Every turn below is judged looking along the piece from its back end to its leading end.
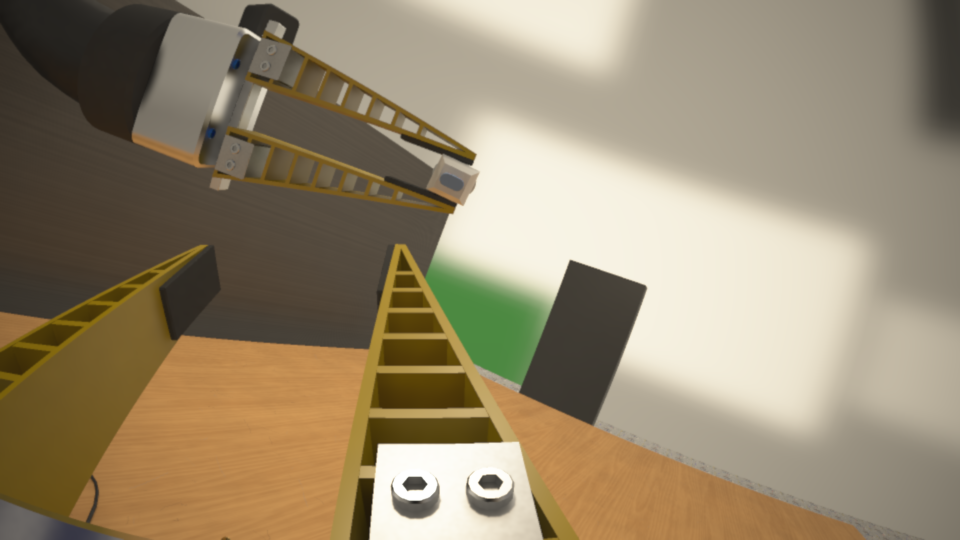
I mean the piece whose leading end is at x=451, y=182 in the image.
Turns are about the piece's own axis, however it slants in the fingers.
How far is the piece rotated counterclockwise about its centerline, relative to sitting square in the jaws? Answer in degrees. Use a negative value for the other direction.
4
